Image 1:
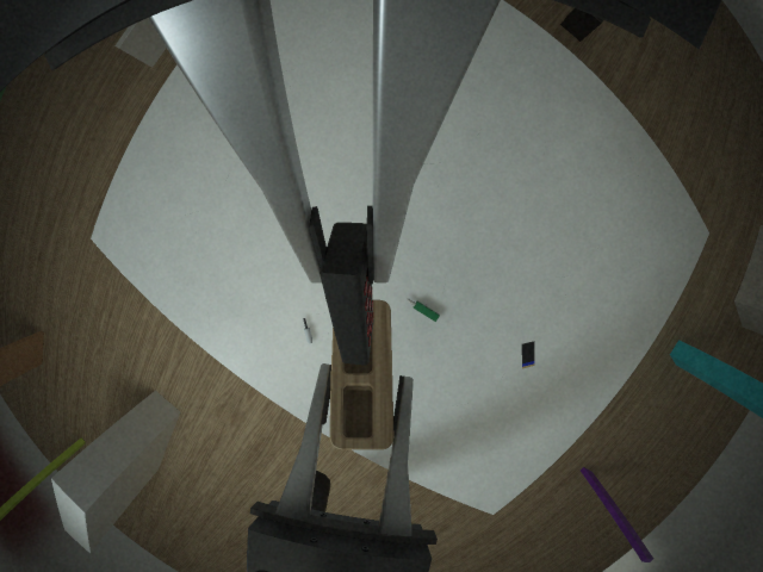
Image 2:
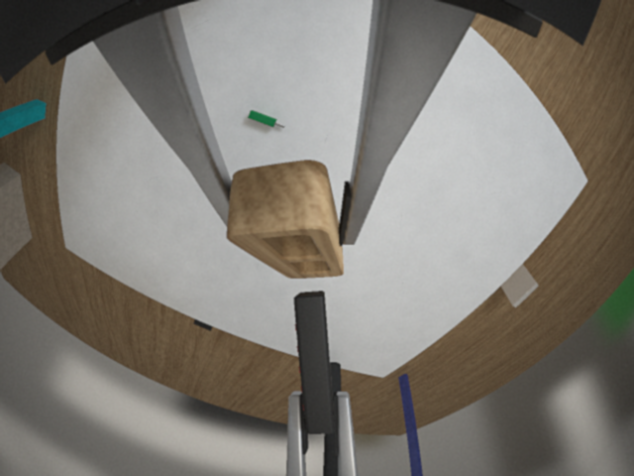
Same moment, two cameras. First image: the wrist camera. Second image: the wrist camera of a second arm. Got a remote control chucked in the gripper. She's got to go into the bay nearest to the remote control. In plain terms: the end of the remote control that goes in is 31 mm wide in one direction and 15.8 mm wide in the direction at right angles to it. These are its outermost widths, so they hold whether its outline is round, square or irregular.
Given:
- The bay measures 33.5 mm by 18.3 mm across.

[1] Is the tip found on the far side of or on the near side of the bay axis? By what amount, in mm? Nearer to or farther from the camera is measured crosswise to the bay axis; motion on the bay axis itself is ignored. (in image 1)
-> 0.3 mm to the near side
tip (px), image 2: (310, 293)

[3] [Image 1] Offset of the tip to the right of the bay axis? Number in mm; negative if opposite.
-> 0.8
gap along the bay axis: 13.9 mm
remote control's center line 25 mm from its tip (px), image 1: (355, 320)

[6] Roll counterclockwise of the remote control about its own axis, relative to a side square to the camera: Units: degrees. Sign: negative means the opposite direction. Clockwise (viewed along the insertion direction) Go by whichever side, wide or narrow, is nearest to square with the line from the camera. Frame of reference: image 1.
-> -15
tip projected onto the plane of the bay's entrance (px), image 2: (309, 268)
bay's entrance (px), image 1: (358, 347)
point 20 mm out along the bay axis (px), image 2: (312, 303)
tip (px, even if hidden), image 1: (358, 341)
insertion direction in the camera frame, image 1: [-0.02, 0.45, 0.89]
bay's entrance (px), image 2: (311, 268)
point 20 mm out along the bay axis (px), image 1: (356, 338)
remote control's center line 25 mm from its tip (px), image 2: (313, 336)

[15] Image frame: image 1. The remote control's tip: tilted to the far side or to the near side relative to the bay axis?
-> near side

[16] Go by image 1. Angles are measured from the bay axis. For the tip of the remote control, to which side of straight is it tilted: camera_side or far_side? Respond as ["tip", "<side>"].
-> ["tip", "camera_side"]
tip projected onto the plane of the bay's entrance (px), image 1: (359, 348)

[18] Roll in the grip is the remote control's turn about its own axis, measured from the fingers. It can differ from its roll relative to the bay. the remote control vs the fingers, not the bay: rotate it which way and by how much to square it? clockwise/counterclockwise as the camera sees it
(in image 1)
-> counterclockwise, 6°

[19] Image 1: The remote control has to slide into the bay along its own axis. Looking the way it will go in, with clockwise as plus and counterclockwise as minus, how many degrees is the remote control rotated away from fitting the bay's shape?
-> +6°
